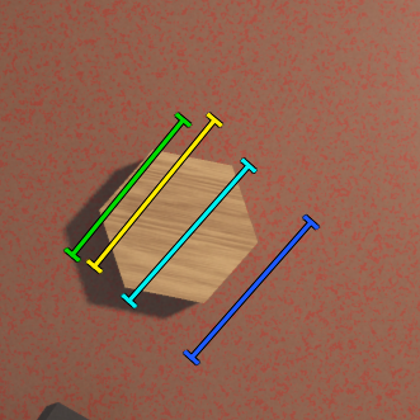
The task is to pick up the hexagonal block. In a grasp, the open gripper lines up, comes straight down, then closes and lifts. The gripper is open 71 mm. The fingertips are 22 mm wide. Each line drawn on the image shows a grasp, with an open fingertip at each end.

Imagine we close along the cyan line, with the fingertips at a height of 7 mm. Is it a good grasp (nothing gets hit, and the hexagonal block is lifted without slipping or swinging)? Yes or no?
Yes
